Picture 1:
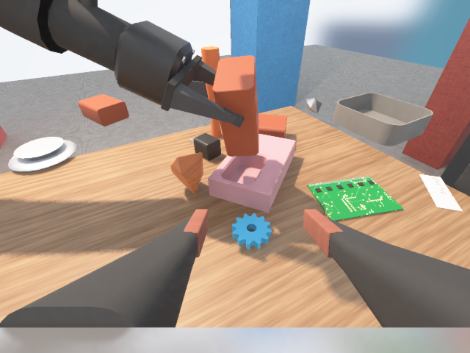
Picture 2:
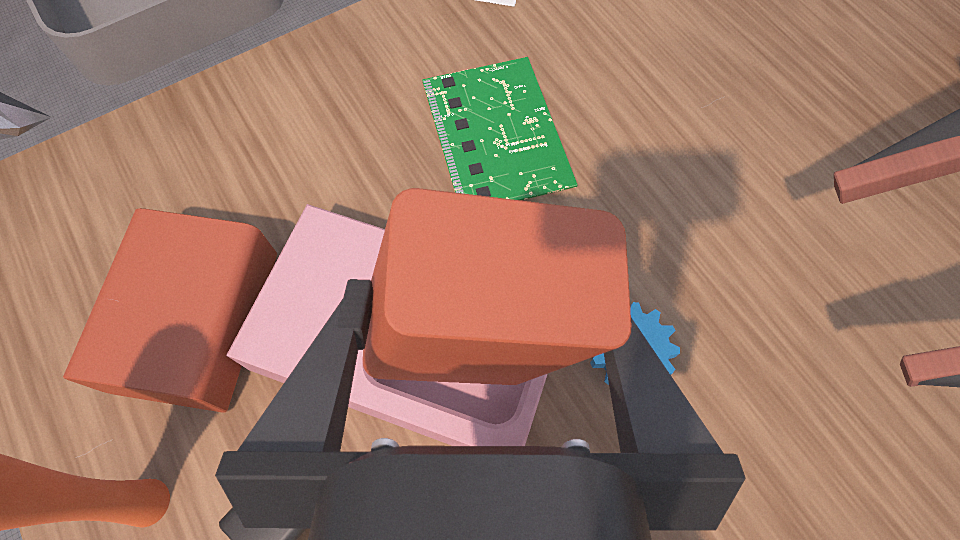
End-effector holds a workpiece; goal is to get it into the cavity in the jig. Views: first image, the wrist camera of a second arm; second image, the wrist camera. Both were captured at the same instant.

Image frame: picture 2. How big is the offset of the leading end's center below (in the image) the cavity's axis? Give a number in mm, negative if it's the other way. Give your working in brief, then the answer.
Leading end at (448, 332), cavity at (451, 355)
Gap along the axis ≈ 37.7 mm
Pushed straight in, it lands at (453, 360)
Its miss has a component of 4.8 px toward the bottom of the picture
Scale that way ≈ 2.47 px/mm
Offset = 4.8 / 2.47 = 1.9 mm
=> 1.9

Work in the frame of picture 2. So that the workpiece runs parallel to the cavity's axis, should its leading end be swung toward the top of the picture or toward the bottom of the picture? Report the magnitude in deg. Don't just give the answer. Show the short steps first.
Leading end at (448, 332)
50 mm back along its center line: (486, 295)
If it were straight, that would be at (439, 276)
The difference has a component of 16.8 px toward the bottom of the picture
At about 3.59 px/mm, that's 16.8 / 3.59 = 4.7 mm
Its rear end leans asin(4.7 / 50) = 5° that way, so its leading end points toward the top of the picture
=> down, 5°

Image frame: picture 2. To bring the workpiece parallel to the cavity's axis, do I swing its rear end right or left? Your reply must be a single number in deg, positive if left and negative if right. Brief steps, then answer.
Leading end at (448, 332)
50 mm back along its center line: (486, 295)
If it were straight, that would be at (439, 276)
The difference has a component of 47.0 px right
At about 3.85 px/mm, that's 47.0 / 3.85 = 12.2 mm
Its rear end leans asin(12.2 / 50) = 14° that way, so its leading end points left
=> 14

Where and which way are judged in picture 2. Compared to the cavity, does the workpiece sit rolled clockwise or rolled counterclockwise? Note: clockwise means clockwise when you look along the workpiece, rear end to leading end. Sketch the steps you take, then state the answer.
Across its leading end, its midline runs from (366, 326) to (526, 337)
Matched to the cavity, that would run from (373, 300) to (522, 363)
So it's rolled about 19° counterclockwise
=> counterclockwise
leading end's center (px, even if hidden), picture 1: (243, 137)
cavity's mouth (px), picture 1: (245, 165)
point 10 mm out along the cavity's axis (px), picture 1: (245, 158)
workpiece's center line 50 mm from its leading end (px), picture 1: (238, 97)
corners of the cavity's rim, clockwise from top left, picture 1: (240, 149), (268, 156), (251, 184), (218, 176)
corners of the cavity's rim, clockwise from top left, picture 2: (399, 287), (540, 335), (509, 429), (360, 375)
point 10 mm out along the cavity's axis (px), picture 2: (450, 348)
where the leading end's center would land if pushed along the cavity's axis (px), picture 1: (243, 165)
